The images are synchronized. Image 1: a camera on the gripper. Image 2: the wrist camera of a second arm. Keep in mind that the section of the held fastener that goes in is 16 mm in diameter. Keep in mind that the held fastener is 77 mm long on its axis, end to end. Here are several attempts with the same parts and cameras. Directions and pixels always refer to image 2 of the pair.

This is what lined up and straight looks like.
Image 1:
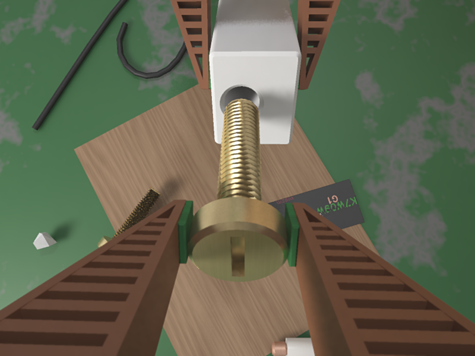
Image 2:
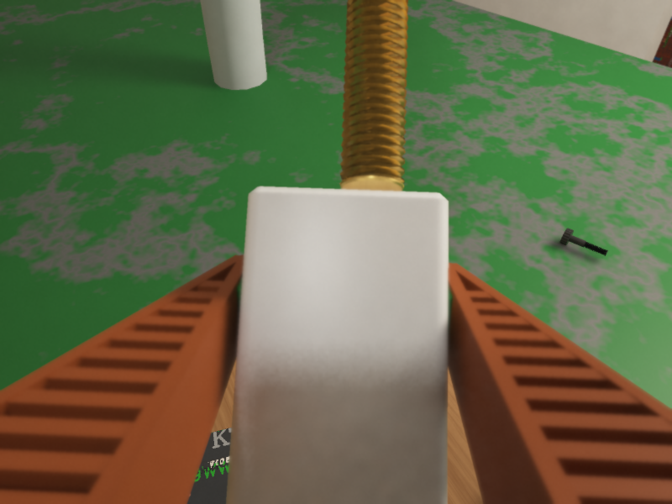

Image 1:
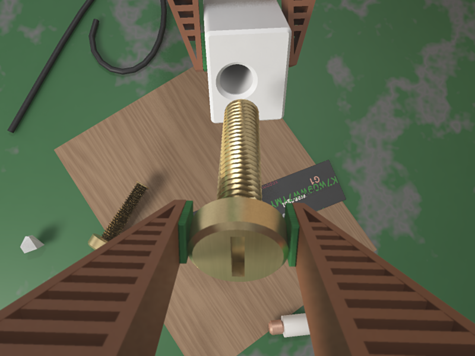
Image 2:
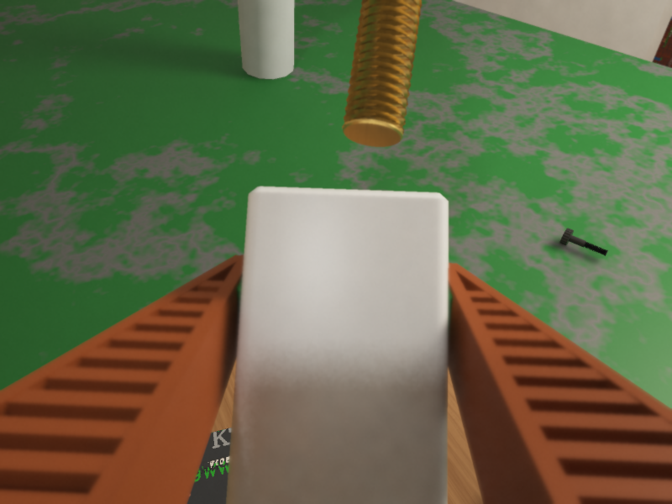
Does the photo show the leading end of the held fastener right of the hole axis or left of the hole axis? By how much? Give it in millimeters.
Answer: 0 mm
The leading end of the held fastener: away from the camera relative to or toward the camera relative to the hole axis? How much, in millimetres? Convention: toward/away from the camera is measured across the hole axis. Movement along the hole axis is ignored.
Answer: away, 3 mm
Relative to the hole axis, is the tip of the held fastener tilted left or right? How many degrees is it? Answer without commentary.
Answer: left, 6 degrees
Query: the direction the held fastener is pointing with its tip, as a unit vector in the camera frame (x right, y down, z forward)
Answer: [-0.15, 0.97, -0.16]

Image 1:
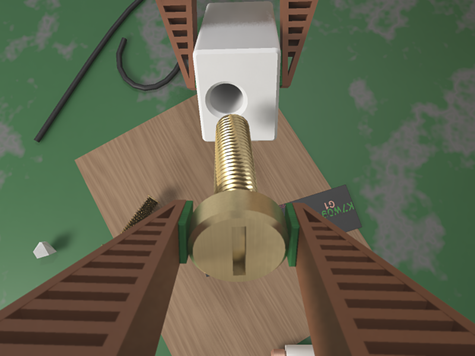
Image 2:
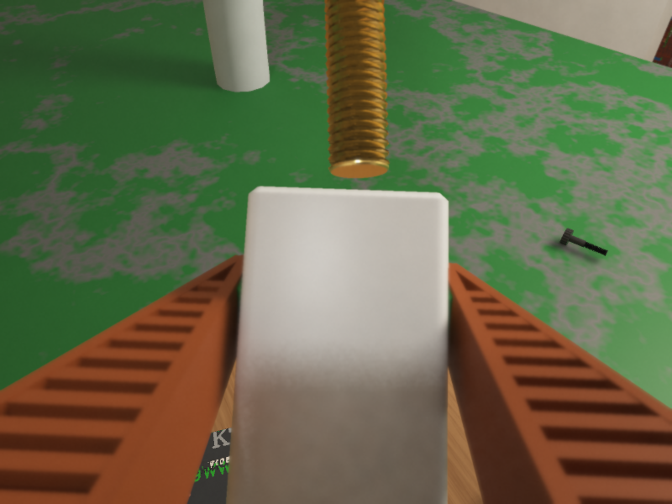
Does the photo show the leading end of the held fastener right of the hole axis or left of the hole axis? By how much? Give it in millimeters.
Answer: left, 3 mm
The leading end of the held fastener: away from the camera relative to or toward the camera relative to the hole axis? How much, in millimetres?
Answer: away, 6 mm
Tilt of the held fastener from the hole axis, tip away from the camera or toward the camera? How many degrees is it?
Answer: away, 5 degrees
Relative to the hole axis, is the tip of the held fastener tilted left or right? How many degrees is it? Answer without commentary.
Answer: right, 3 degrees
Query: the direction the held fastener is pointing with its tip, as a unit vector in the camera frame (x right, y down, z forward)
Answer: [0.02, 1.00, -0.09]

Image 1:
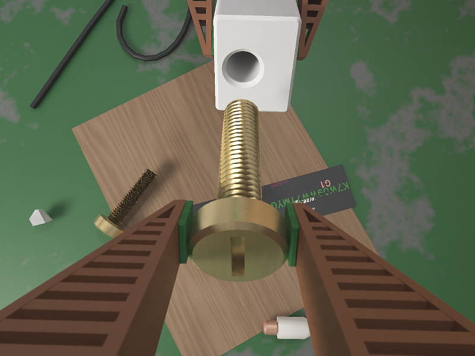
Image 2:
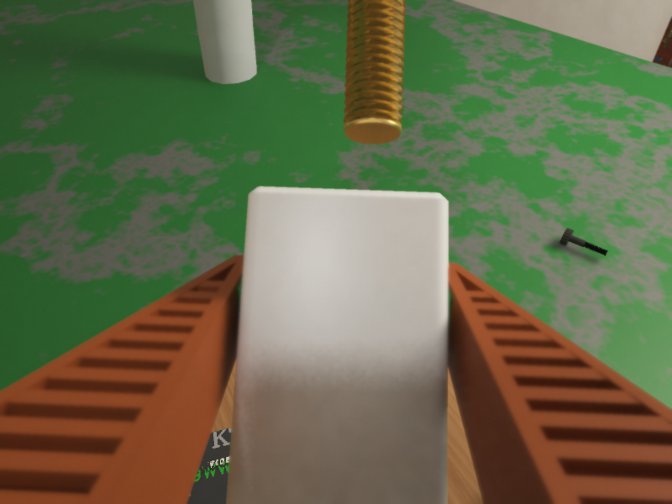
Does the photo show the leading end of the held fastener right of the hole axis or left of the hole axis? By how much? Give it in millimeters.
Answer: 0 mm
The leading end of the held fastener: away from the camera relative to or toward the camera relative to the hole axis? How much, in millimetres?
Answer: away, 8 mm
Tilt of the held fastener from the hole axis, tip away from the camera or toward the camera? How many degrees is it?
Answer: 0 degrees
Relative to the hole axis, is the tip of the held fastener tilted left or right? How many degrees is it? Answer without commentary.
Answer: 0 degrees
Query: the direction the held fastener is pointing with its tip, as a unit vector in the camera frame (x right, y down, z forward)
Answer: [-0.04, 0.98, -0.17]
